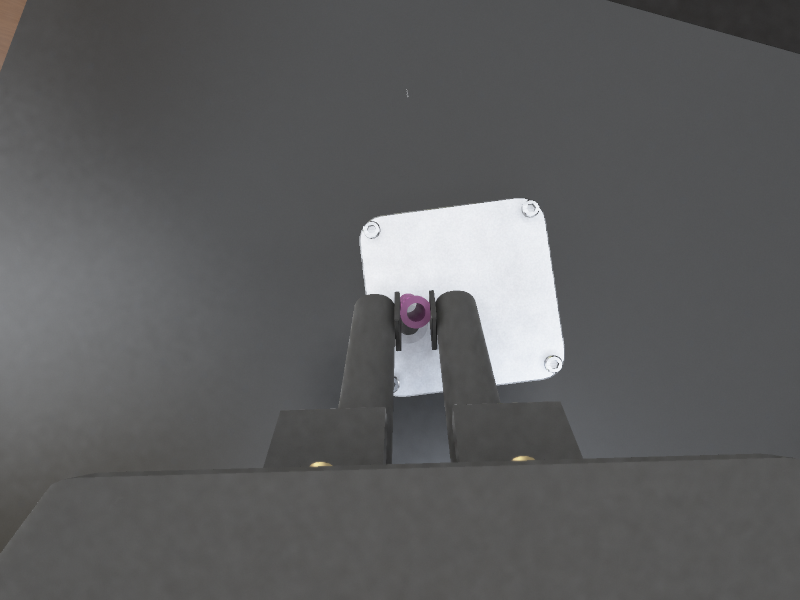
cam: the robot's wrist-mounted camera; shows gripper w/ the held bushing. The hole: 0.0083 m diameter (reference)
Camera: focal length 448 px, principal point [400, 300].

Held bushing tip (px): [407, 304]
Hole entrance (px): [408, 324]
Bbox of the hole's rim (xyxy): [397, 313, 419, 335]
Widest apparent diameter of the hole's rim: 22 px
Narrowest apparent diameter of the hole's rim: 22 px
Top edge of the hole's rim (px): [408, 313]
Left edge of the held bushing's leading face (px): [397, 304]

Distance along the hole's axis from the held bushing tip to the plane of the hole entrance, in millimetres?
Unclear when looking along the axis: about 2 to 20 mm. A side view would help.
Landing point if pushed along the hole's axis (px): [408, 305]
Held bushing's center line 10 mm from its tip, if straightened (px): [407, 302]

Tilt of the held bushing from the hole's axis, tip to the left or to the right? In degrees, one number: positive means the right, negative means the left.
-9

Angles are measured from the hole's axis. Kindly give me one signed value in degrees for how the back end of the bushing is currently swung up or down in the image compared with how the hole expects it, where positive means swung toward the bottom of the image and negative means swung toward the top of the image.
+11°

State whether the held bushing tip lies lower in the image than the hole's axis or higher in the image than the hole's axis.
Higher
